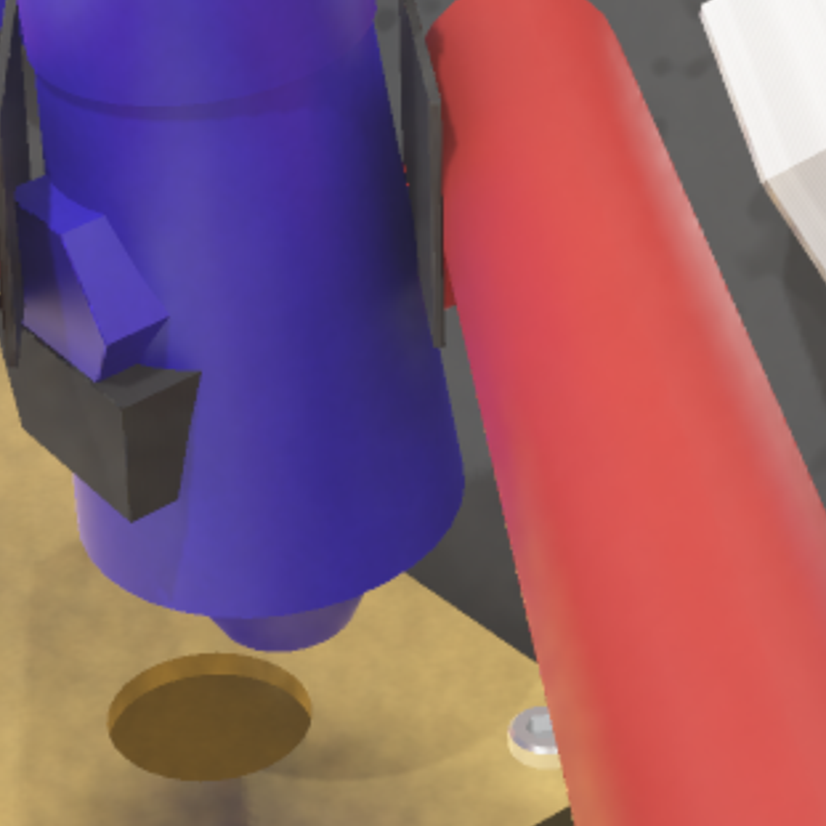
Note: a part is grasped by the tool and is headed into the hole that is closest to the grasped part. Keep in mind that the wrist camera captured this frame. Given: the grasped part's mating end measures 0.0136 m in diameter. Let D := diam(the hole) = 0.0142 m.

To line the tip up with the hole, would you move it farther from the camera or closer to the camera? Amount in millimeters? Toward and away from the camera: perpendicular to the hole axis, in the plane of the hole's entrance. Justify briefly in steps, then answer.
Tip at [286, 604], hole at [209, 714]
Gap along the axis ≈ 8.3 mm
Pushed straight in, it lands at [293, 707]
Its miss has a component of 1.8 px farther from the camera
Scale that way ≈ 9.03 px/mm
Offset = 1.8 / 9.03 = 0.2 mm
Answer: closer, 0.2 mm
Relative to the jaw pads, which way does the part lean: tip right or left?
right
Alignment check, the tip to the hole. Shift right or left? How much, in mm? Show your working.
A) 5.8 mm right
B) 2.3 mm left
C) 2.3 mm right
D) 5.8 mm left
Tip at [286, 604], hole at [209, 714]
Gap along the axis ≈ 8.3 mm
Pushed straight in, it lands at [293, 707]
Its miss has a component of 83.9 px right
Scale that way ≈ 14.54 px/mm
Offset = 83.9 / 14.54 = 5.8 mm
Answer: D
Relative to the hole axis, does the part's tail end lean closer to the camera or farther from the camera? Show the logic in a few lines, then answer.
If it were straight, the part would be seen about 55° from end-on
It's seen about 52° from end-on
Its tail end leans 55 - 52 = 3° closer to the camera, so its tip points farther from the camera
Answer: closer
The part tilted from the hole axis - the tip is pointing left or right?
right
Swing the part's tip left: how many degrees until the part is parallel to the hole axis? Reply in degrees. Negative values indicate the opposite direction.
4
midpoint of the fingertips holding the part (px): [213, 98]
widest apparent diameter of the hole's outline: 205 px
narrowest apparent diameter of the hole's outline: 127 px
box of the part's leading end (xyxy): [216, 559, 357, 652]
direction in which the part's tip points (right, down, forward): [0.13, 0.90, 0.41]
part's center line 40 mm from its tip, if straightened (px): [252, 62]
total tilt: 5°
